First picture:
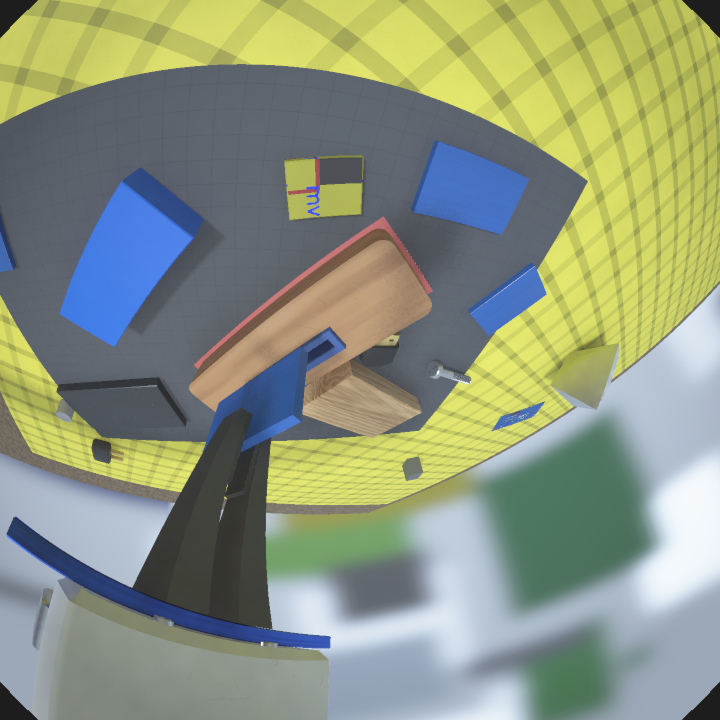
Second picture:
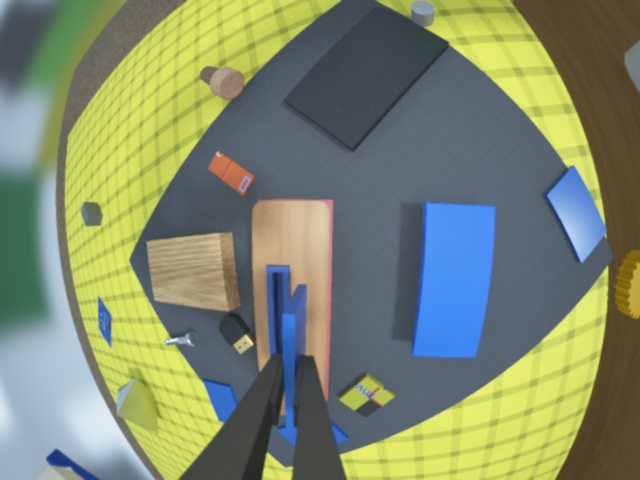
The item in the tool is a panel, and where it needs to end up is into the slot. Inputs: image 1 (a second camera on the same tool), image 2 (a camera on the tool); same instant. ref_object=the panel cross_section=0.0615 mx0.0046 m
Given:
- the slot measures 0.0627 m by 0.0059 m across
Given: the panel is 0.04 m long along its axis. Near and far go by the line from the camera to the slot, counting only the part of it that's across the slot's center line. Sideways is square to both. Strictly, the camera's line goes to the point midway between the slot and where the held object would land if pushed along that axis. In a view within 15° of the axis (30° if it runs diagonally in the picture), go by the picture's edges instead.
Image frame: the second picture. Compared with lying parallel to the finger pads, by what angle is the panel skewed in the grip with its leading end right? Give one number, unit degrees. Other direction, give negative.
4

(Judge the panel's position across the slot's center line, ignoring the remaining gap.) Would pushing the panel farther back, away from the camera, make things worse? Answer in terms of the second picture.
No

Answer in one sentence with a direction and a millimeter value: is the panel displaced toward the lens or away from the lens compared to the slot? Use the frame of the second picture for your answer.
It is displaced 5.1 mm toward the lens.

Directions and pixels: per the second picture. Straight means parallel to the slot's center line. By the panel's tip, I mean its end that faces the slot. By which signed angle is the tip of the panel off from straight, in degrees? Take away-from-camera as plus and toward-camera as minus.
-2°

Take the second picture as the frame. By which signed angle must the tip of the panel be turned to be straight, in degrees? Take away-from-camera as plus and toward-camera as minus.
+2°

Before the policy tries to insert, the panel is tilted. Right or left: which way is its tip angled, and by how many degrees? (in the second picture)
Right, 2 degrees

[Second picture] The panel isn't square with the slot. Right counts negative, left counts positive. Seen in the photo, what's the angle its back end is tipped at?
2°
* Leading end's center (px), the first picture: [258, 380]
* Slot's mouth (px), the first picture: [288, 370]
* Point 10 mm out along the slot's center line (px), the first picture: [286, 382]
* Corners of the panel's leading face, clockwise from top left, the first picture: [219, 402], [301, 346], [308, 352], [225, 407]
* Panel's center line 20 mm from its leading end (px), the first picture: [250, 410]
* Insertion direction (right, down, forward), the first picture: [-0.02, -0.61, 0.79]
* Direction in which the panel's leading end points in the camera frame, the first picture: [-0.07, -0.62, 0.78]
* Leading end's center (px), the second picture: [301, 337]
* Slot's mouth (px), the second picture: [278, 320]
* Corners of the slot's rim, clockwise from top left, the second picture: [272, 272], [282, 273], [284, 362], [276, 361]
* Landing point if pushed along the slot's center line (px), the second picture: [304, 321]
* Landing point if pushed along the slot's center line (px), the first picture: [268, 352]
